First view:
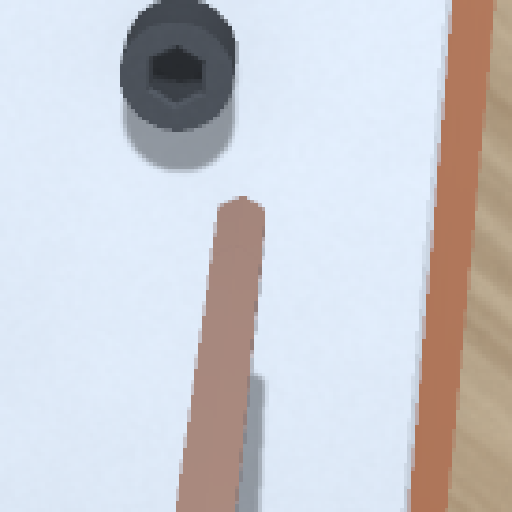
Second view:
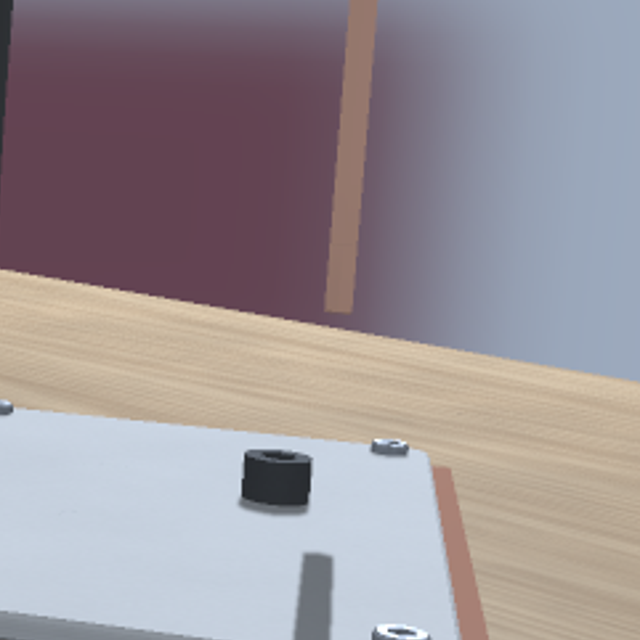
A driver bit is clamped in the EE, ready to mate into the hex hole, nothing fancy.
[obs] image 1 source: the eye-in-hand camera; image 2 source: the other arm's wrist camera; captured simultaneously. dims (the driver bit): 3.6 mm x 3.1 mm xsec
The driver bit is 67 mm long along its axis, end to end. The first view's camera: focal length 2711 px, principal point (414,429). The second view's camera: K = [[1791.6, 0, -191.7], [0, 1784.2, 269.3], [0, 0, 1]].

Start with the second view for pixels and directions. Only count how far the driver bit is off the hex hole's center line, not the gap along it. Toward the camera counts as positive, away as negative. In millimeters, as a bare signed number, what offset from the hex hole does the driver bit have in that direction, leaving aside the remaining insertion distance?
3
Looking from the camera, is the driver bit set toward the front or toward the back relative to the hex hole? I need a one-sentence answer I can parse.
It is set toward the front.
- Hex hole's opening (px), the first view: (176,77)
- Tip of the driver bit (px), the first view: (241,219)
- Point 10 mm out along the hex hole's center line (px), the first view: (166,129)
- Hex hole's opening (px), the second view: (278,455)
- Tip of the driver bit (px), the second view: (338,312)
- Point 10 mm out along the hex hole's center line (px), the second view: (284,375)
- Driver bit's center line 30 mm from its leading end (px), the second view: (358,59)
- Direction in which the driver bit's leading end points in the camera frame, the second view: [-0.05, 0.99, 0.11]
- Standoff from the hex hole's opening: 19 mm
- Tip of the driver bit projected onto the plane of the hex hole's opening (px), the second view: (325,464)
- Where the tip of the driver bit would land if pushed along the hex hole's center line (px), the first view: (254,114)
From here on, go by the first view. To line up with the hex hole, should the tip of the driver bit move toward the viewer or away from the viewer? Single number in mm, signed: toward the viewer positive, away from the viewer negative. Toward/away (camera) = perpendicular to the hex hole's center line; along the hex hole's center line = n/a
2
